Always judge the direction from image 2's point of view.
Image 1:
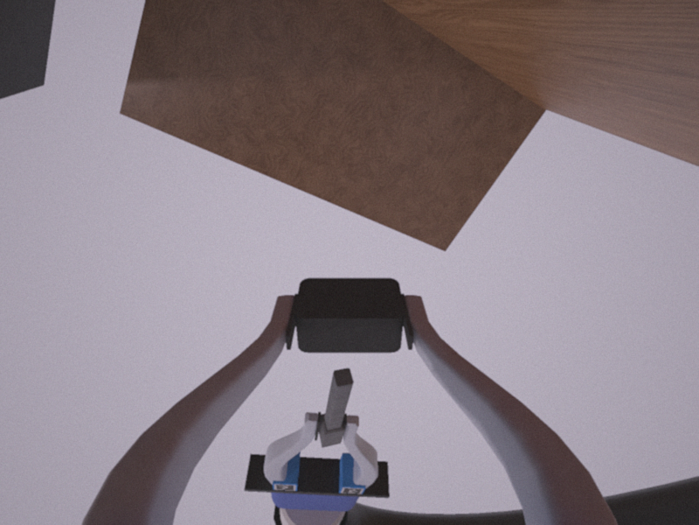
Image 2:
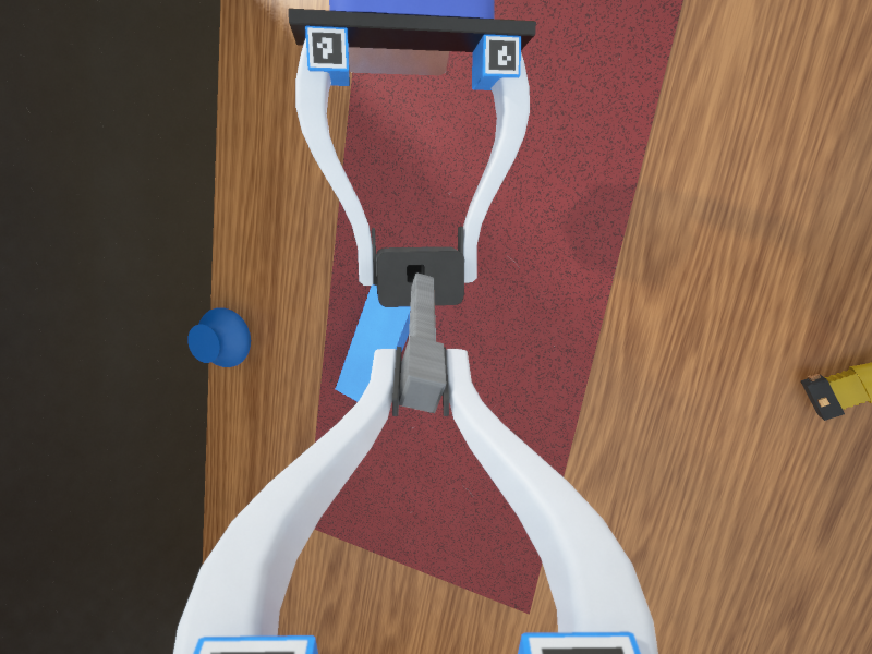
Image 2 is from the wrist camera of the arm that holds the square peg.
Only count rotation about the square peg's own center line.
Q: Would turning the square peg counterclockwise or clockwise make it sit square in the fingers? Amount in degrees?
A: Counterclockwise, 16 deg

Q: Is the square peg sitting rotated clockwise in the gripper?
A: Yes
